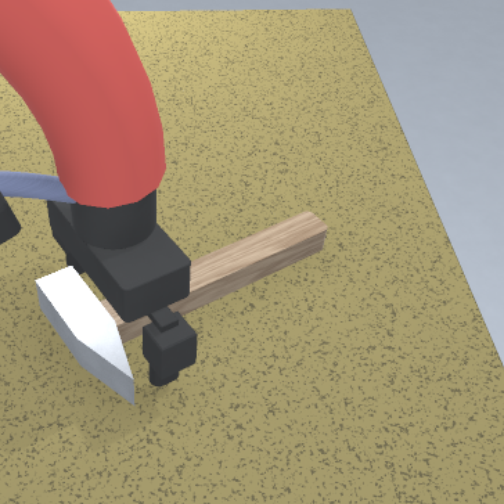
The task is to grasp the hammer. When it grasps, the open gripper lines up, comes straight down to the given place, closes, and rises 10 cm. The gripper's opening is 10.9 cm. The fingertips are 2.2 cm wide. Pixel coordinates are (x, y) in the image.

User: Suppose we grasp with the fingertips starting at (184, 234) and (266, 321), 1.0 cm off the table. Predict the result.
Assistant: It swings in the fingers, since they grip too far from its center of mass.
